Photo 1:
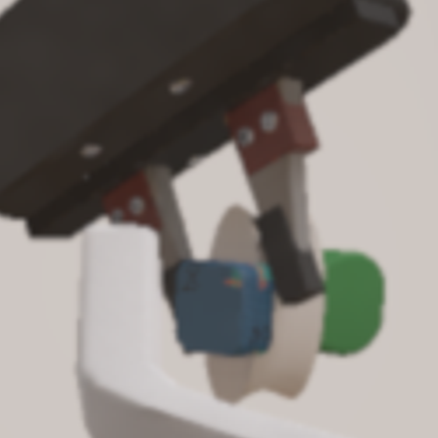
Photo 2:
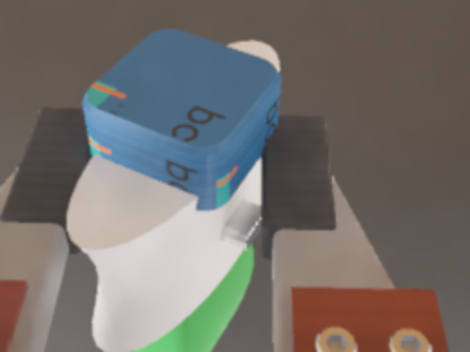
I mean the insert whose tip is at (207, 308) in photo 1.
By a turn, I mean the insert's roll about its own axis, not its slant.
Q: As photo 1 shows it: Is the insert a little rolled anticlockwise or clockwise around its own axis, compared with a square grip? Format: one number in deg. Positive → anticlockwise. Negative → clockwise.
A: -27

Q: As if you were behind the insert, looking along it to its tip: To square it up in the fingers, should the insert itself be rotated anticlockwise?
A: no

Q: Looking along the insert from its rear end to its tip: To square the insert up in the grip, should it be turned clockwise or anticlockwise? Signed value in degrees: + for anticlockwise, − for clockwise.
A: -27

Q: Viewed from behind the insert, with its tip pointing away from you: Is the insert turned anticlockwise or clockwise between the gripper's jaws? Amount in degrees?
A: anticlockwise, 27 deg
